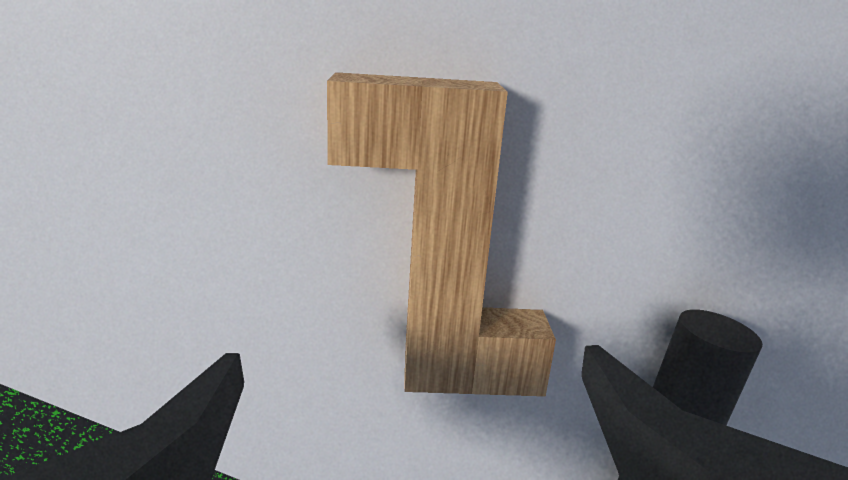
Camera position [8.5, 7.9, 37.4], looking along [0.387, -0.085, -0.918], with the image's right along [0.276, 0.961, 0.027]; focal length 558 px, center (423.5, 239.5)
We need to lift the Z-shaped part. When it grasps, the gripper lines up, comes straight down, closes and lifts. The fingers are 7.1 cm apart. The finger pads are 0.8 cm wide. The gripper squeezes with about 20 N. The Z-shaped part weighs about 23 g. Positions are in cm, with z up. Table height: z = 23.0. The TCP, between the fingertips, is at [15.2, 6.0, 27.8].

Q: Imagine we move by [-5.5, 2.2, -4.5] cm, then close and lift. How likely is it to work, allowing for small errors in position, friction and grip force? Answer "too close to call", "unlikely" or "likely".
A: unlikely
